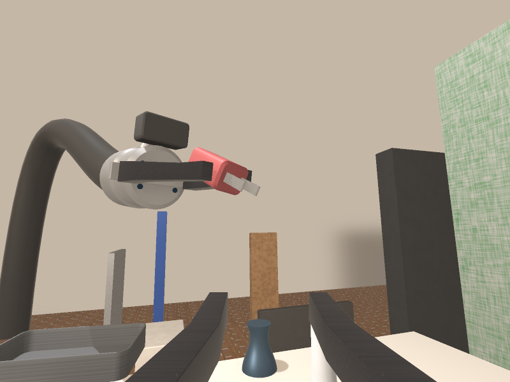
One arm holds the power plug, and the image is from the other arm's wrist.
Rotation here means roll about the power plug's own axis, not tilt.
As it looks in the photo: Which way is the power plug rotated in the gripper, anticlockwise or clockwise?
clockwise
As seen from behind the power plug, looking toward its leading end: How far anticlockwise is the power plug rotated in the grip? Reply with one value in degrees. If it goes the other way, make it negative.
7.8
